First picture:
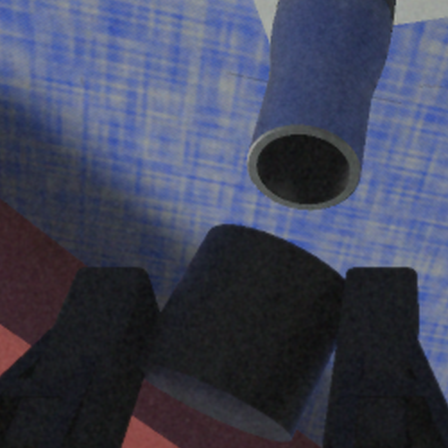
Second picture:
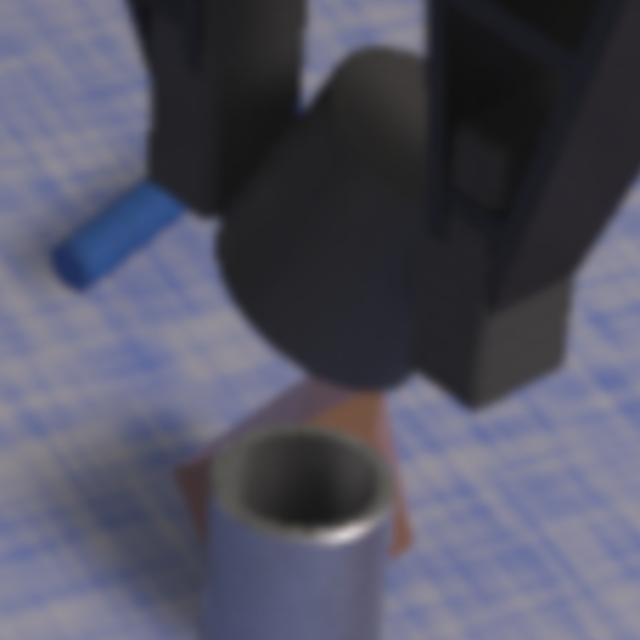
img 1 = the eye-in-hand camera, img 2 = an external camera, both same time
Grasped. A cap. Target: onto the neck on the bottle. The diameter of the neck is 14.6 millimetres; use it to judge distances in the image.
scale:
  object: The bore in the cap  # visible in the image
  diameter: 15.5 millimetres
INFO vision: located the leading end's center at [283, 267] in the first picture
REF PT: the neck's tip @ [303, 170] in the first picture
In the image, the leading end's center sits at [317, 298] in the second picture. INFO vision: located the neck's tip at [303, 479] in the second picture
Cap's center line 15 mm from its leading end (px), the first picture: [219, 388]
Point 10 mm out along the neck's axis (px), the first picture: [292, 225]
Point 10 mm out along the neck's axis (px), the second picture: [312, 373]
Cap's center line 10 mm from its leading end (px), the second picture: [389, 206]
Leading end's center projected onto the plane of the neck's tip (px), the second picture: [303, 479]
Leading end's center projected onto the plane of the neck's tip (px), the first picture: [303, 170]
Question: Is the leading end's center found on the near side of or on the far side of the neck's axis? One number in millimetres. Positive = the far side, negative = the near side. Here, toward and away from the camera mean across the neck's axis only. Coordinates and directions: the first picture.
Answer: -0.1
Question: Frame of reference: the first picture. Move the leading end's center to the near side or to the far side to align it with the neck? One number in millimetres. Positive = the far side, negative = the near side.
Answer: 0.1
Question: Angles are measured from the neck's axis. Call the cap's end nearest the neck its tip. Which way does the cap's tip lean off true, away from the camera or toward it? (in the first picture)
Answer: Toward
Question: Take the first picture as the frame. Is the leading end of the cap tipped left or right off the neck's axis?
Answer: Right
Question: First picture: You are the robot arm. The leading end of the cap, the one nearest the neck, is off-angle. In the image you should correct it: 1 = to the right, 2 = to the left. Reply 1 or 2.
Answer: 2
